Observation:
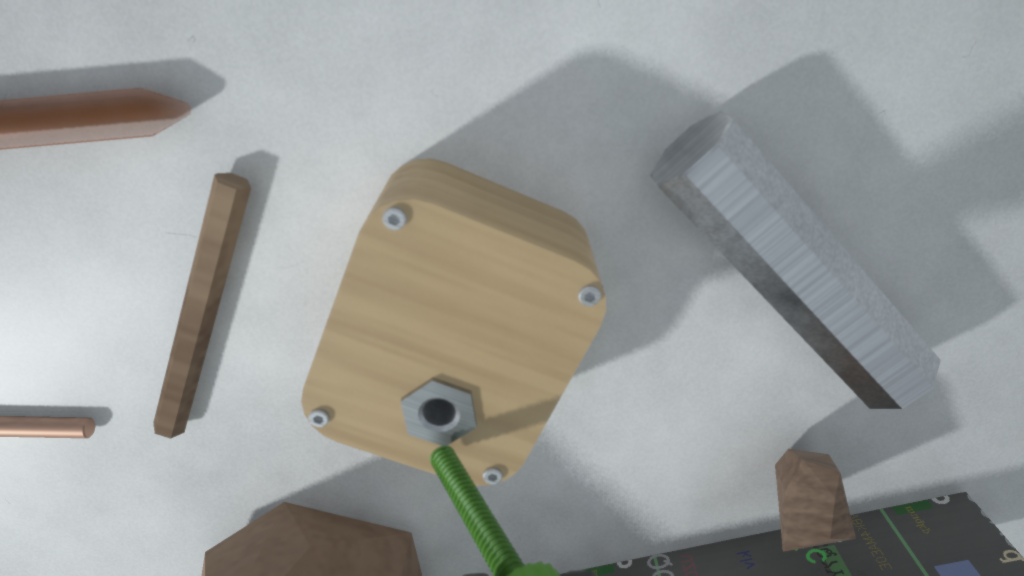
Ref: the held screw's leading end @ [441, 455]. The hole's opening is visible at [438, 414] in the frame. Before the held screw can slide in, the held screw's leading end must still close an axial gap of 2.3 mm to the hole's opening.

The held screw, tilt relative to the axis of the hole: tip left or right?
left

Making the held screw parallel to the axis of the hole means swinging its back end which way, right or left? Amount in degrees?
26° left

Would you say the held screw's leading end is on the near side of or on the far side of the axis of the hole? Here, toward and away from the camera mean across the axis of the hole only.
far side

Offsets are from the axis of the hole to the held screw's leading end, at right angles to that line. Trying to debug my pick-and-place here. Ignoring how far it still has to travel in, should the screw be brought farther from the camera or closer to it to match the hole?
Closer

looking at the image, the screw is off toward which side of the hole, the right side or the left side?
the right side

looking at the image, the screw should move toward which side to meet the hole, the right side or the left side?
the left side
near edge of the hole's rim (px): [440, 401]
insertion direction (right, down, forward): [-0.01, -0.43, 0.90]
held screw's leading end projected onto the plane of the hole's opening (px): [442, 448]
